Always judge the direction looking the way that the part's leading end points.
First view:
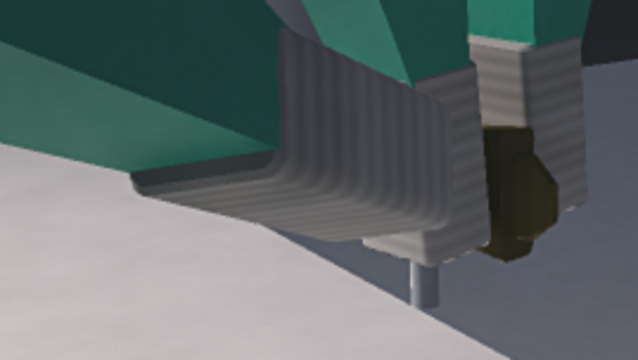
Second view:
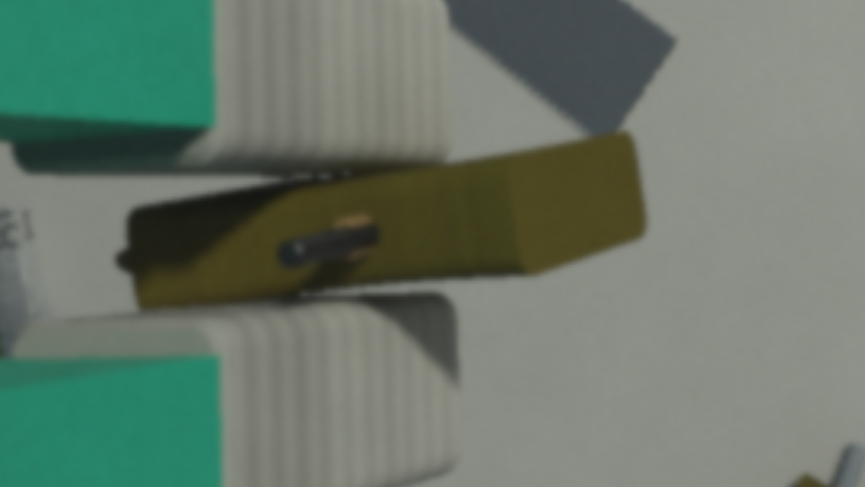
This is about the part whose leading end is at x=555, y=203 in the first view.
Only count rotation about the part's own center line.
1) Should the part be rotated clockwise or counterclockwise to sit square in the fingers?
Clockwise
